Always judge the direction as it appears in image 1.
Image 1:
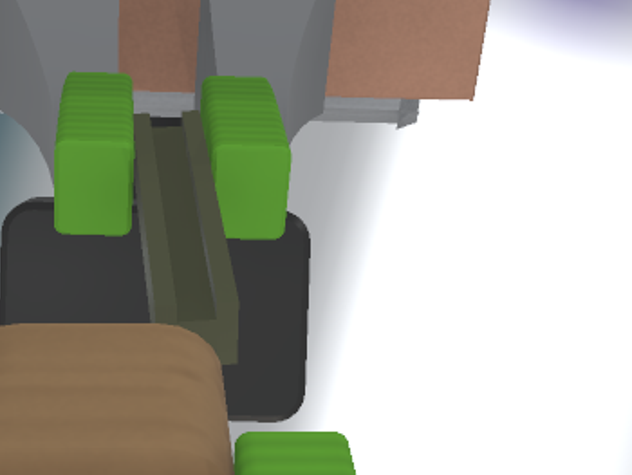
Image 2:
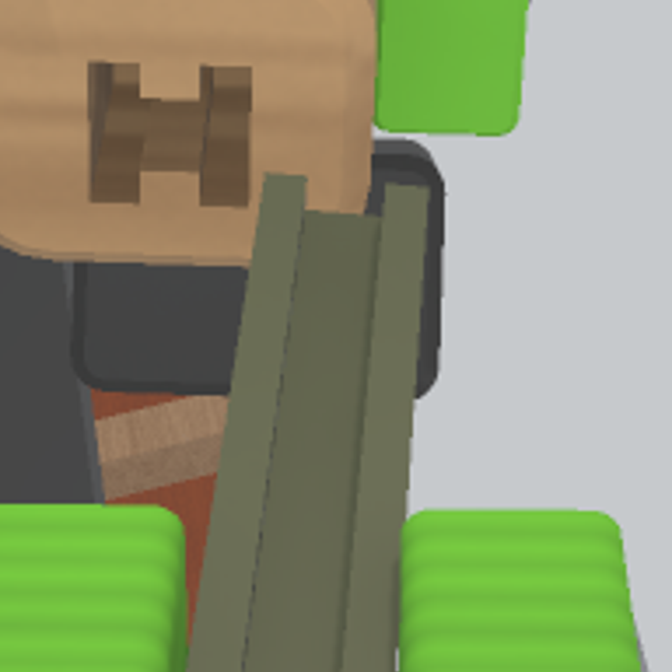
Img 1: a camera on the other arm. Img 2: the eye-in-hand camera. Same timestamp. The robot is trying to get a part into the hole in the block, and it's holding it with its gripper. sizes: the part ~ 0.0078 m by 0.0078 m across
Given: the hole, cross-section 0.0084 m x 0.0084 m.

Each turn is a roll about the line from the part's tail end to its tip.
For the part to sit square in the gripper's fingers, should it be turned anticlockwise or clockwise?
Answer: Clockwise
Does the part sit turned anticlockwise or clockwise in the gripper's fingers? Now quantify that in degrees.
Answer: Anticlockwise, 3.4°
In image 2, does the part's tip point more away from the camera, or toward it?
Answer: Away
